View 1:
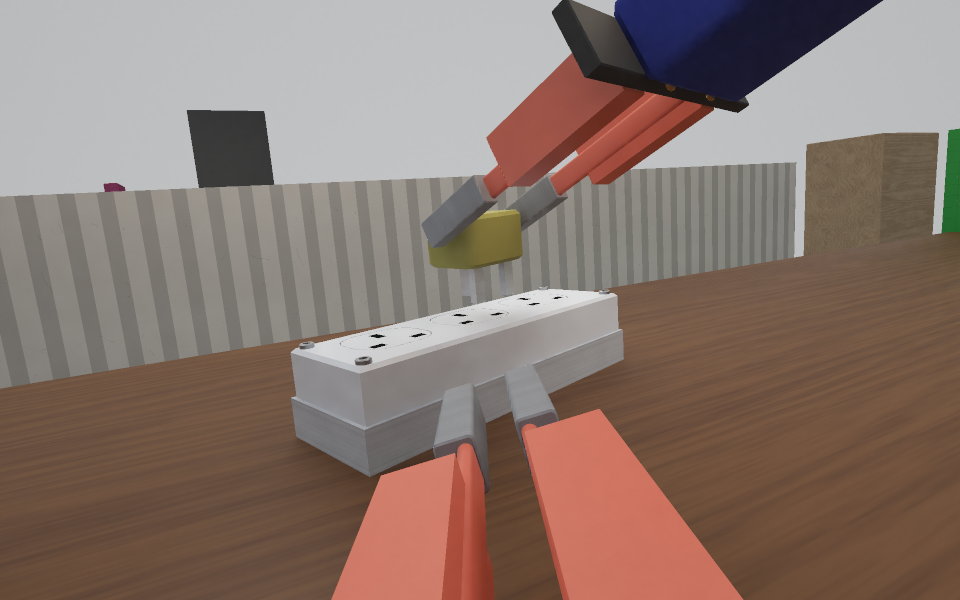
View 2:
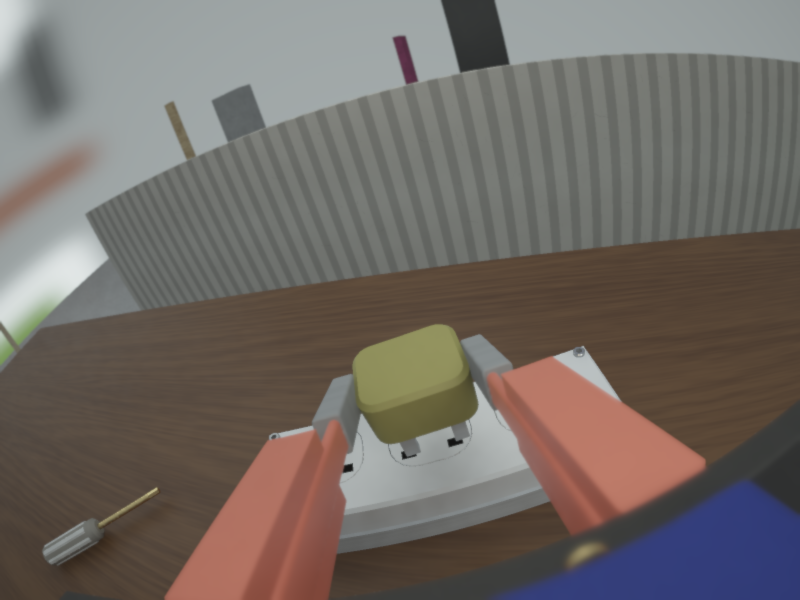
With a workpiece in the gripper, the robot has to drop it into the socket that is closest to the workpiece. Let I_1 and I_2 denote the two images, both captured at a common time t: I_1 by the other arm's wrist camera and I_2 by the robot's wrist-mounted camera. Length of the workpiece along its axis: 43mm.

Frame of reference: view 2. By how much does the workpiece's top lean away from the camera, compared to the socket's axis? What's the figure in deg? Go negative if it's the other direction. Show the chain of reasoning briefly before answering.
If it were straight, the workpiece would be seen about 38° from end-on
It's seen about 37° from end-on
Its top leans 38 - 37 = 1° towards the camera, so its bottom points away from the camera
Answer: -1

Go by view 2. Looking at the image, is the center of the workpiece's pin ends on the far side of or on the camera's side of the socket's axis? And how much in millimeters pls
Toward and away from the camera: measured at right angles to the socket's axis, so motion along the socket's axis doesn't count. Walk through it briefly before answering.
View 2: bottom at (433, 427), socket at (428, 432)
View 1: bottom at (480, 297), socket at (469, 316)
Let g be the gap along the axis, d the offset away from view 2's camera, and s the offset to the right in view 2
s ≈ 2.9 mm
In view 2 it looks 1.3 mm out along the axis: 0.61 g + 0.79 d - 0.01 s = 1.3
In view 1 it looks 9.6 mm out along the axis: 0.98 g + 0.13 d + 0.14 s = 9.6
Solving: g = 10.2 mm, d = -6.2 mm
Answer: Camera's side, 6.2 mm

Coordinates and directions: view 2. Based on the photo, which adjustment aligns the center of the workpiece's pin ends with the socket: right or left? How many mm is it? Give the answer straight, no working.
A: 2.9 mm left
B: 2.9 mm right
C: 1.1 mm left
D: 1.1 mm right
A
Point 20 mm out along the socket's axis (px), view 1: (466, 279)
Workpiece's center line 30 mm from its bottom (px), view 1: (475, 239)
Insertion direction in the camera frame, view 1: [0.07, 0.98, 0.16]
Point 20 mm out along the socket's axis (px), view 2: (418, 406)
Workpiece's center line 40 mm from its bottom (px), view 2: (408, 368)
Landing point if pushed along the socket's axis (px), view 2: (437, 439)
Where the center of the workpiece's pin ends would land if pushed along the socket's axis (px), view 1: (481, 316)

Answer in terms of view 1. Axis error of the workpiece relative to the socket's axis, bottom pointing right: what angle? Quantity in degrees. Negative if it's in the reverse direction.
1

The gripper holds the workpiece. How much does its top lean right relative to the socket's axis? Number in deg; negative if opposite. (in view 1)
-1
